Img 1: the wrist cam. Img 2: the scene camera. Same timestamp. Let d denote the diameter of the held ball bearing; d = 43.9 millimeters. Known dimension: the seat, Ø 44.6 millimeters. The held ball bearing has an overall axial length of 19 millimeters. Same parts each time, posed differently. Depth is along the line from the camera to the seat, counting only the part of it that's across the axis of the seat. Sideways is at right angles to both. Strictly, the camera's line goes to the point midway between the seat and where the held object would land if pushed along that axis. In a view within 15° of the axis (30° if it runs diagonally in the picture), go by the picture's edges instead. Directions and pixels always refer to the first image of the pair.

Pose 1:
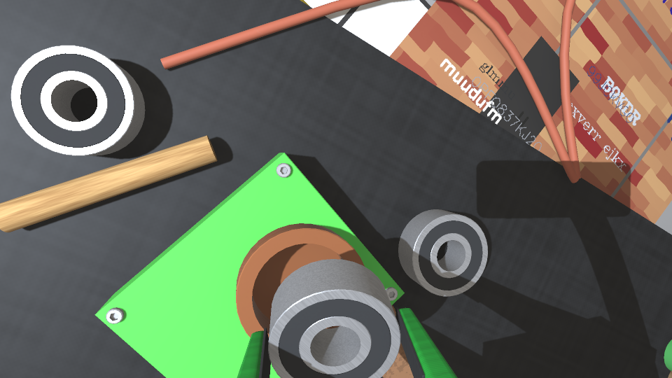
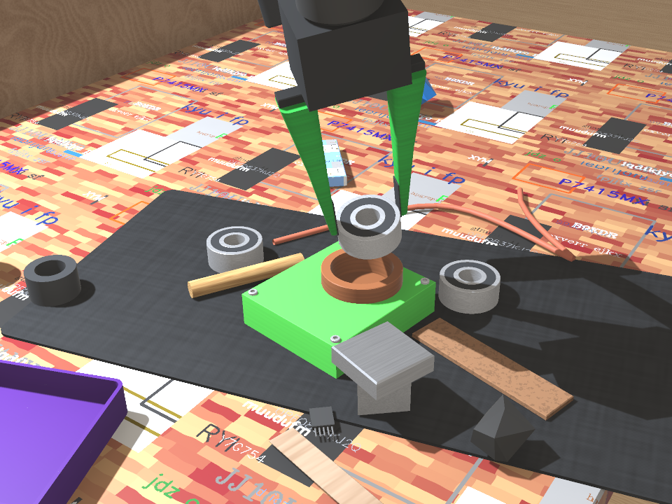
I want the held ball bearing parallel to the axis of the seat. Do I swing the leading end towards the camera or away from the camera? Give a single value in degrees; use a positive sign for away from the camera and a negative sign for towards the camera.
11
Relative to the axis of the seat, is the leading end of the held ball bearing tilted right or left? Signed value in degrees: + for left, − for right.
-13
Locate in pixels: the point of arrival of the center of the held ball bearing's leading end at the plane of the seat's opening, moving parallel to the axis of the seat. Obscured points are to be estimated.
(318, 289)

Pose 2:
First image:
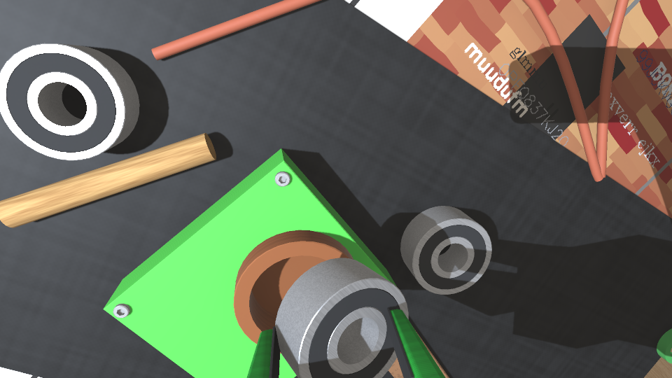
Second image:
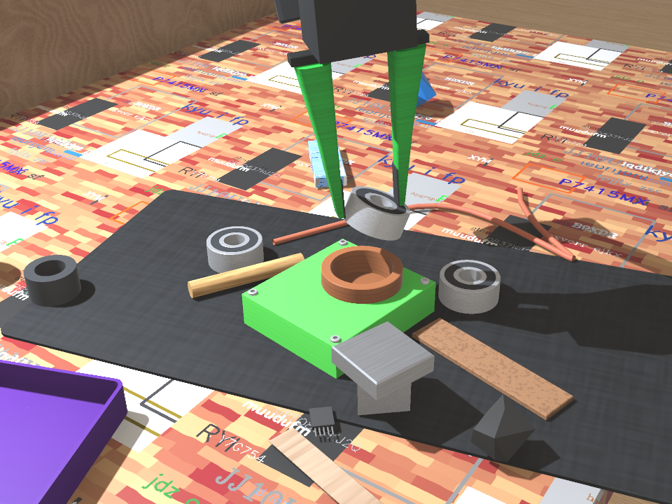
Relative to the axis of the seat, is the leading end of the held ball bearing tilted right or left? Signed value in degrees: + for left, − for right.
21
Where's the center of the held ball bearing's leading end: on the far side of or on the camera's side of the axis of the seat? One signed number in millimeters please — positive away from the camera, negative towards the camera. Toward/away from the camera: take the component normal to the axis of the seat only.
-9.8
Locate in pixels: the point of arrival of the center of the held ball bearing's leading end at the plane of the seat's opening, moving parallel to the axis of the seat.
(320, 276)

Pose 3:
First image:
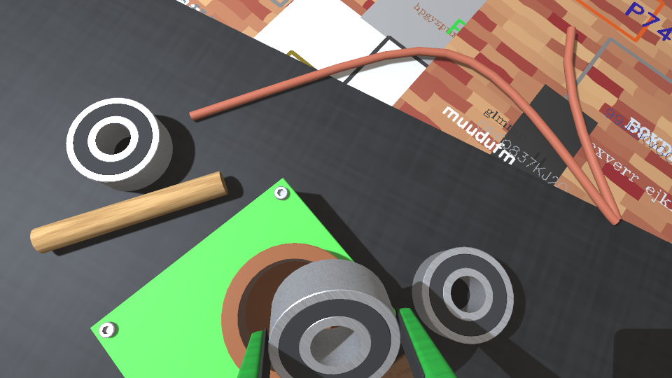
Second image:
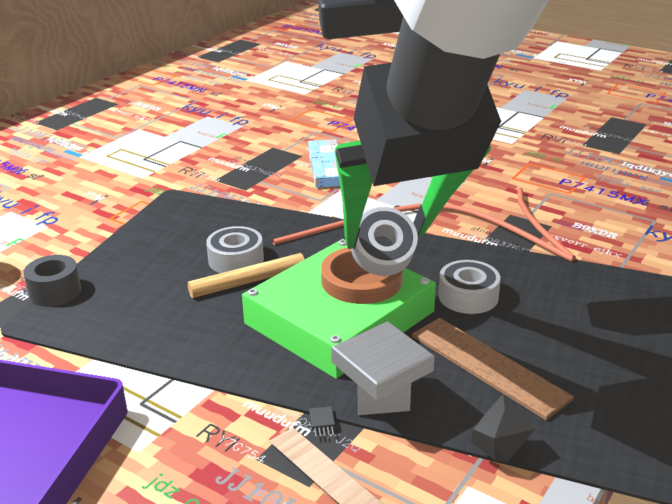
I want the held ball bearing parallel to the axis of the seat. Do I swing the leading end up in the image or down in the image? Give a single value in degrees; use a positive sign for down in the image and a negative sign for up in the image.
34
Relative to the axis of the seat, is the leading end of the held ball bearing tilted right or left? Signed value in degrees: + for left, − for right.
3
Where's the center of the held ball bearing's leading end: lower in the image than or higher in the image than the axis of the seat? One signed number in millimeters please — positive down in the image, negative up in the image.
-2.3
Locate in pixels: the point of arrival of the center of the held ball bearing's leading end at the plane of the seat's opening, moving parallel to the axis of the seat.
(329, 308)

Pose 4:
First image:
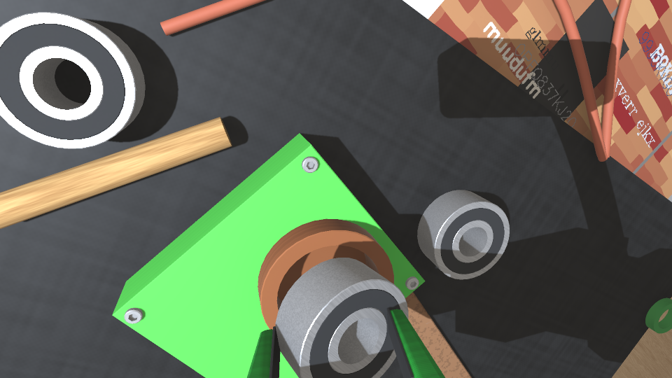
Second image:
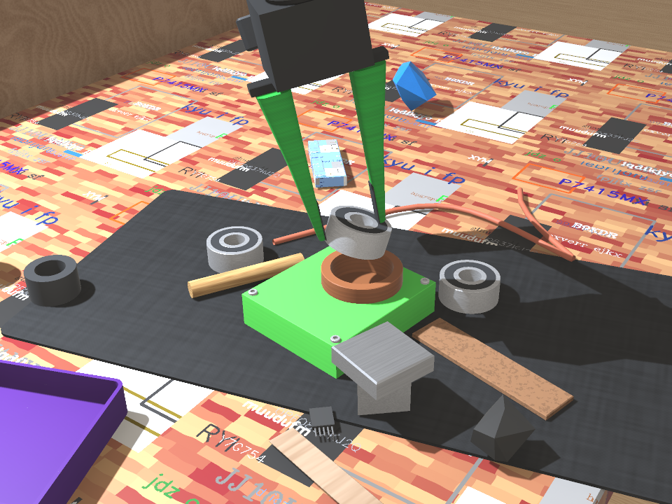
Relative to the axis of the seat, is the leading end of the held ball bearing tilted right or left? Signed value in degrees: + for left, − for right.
16
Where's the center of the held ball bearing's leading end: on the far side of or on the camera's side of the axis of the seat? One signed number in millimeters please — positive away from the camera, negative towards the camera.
-5.1
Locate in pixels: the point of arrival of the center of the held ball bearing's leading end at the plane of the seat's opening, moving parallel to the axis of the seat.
(319, 287)

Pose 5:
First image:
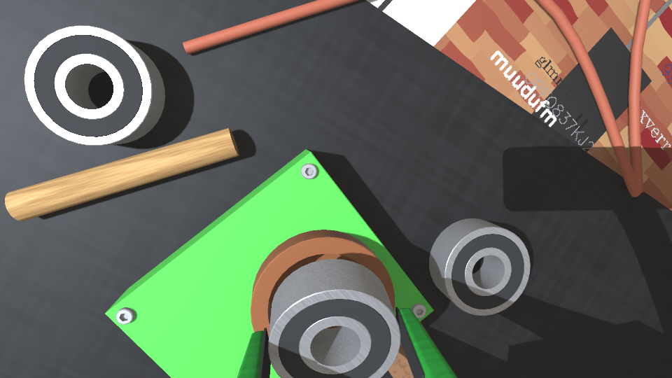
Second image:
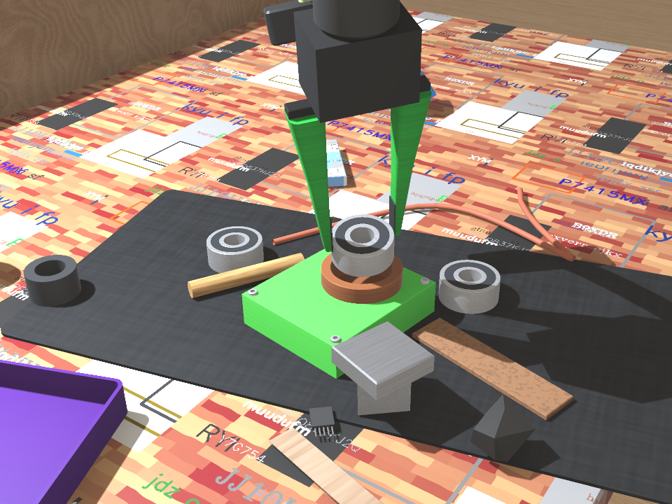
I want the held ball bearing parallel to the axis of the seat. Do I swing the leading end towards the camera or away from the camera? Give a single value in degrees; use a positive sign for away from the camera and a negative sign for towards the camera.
11
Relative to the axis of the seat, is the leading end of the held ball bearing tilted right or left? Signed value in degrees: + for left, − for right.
-6
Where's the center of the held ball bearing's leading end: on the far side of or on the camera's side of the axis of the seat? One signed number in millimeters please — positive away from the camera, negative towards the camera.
-2.4
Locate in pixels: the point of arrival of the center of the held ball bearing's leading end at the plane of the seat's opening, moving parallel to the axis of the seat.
(327, 301)

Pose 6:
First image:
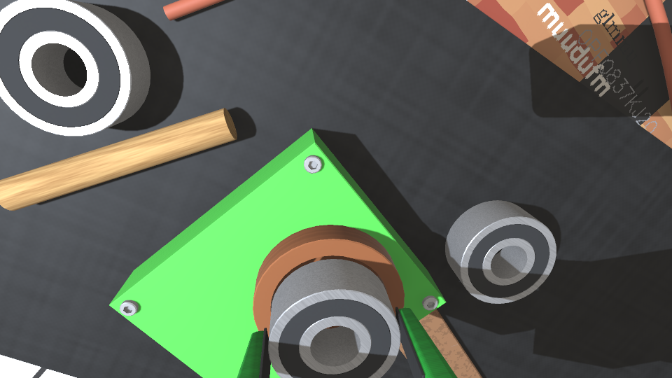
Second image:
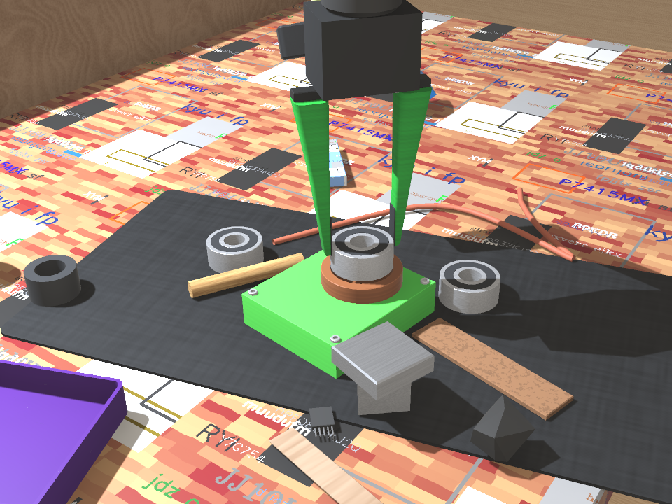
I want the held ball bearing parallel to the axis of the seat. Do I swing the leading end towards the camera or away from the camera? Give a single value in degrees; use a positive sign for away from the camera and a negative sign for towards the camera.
0
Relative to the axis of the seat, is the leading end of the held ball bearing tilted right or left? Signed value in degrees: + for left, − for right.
0
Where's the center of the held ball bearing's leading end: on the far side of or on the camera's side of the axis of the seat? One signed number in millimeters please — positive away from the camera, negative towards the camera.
0.0
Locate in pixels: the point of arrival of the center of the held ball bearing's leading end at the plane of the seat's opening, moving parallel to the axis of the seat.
(330, 307)
